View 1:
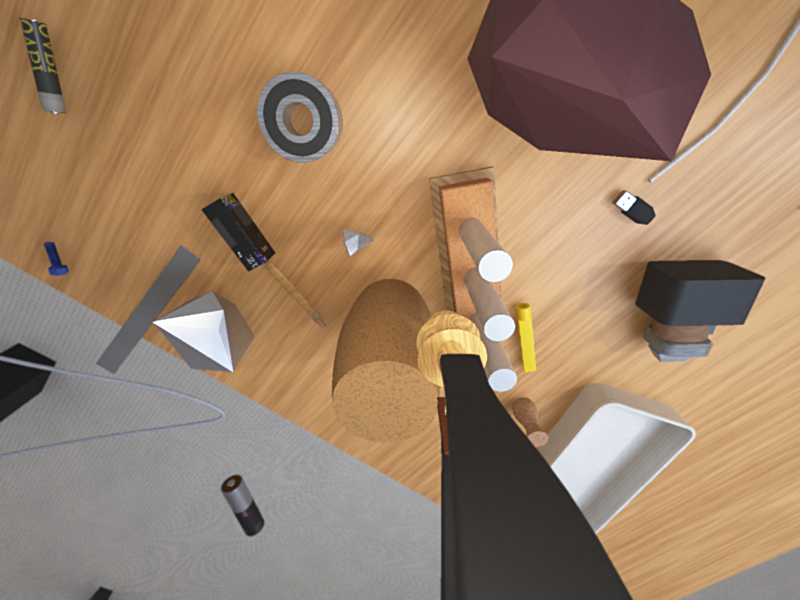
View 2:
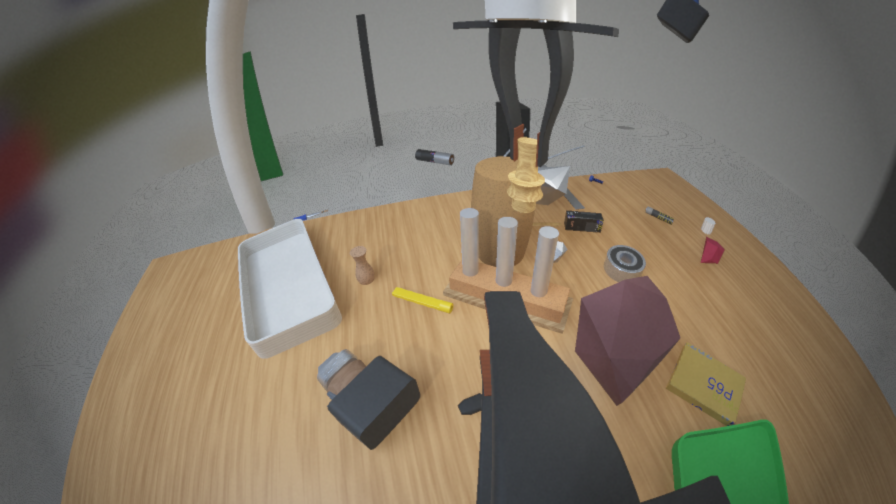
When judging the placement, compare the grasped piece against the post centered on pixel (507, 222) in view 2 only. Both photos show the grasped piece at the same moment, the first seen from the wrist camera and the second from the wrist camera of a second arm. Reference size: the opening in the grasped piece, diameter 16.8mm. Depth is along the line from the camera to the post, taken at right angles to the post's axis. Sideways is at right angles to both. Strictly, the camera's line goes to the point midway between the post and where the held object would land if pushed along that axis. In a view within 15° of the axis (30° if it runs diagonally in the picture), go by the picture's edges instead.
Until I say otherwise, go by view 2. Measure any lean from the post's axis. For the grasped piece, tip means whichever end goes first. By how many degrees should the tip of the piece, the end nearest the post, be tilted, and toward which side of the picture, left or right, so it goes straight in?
1.5° to the right

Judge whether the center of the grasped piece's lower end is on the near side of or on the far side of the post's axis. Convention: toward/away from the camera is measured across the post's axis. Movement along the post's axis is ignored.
far side

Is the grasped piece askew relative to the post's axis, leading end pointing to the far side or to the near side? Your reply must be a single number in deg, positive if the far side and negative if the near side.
0.5

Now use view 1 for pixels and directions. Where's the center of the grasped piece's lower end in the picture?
[445, 328]

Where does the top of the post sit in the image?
[499, 328]

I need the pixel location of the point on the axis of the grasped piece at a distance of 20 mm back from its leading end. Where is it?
[450, 349]

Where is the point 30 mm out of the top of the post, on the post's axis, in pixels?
[516, 363]

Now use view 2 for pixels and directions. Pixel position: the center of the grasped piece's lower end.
[523, 206]

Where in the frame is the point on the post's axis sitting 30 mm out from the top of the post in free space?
[509, 189]

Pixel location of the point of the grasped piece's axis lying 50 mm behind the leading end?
[528, 152]

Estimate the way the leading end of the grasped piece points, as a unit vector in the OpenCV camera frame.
[0.04, 0.76, 0.65]

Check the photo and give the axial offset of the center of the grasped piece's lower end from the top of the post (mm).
0.4 mm

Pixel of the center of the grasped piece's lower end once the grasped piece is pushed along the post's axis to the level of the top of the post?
[523, 206]

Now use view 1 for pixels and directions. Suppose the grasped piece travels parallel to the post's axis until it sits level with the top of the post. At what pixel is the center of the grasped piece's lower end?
[445, 328]

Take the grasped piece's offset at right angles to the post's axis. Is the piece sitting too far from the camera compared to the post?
No

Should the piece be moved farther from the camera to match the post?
Yes

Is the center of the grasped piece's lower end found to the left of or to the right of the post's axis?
left

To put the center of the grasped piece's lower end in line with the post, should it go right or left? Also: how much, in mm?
right, 25.8 mm
